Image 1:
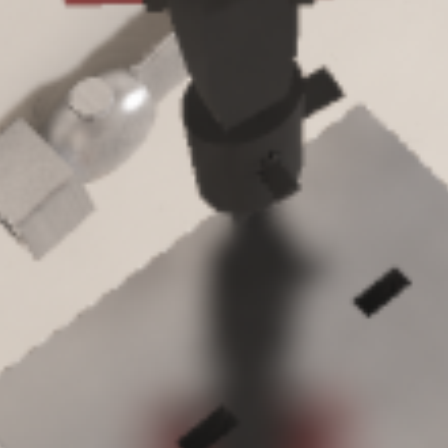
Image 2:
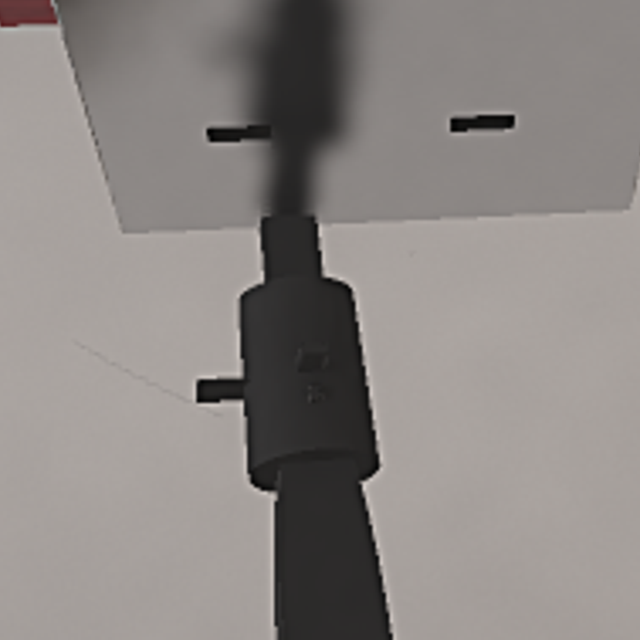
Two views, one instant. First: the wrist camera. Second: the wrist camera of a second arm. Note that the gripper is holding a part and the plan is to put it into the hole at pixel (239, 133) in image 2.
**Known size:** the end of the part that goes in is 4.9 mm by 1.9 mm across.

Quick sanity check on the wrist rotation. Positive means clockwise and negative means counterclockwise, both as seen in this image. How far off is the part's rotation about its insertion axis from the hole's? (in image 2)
9.0°
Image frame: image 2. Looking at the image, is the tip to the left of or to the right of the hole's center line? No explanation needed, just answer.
Right
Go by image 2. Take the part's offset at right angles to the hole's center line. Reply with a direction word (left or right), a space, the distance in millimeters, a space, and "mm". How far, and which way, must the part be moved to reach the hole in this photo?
left 4 mm
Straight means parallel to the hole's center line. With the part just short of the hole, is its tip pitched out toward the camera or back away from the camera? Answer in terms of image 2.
Back away from the camera
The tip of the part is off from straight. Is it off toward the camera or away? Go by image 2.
away
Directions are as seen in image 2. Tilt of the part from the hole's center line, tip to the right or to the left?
Left
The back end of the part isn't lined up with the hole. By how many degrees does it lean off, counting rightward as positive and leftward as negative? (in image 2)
+4.9°
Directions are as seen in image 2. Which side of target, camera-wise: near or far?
Far.
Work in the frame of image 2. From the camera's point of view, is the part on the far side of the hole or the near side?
The far side
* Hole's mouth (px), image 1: [381, 292]
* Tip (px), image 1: [253, 203]
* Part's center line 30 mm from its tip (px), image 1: [238, 59]
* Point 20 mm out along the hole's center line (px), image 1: [393, 184]
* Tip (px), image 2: [287, 221]
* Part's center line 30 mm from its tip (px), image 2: [323, 552]
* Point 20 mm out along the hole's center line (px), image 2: [234, 363]
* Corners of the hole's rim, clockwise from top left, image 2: [205, 127], [270, 125], [272, 139], [208, 142]
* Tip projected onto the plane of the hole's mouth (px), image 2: [287, 217]
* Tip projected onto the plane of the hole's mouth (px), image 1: [253, 205]
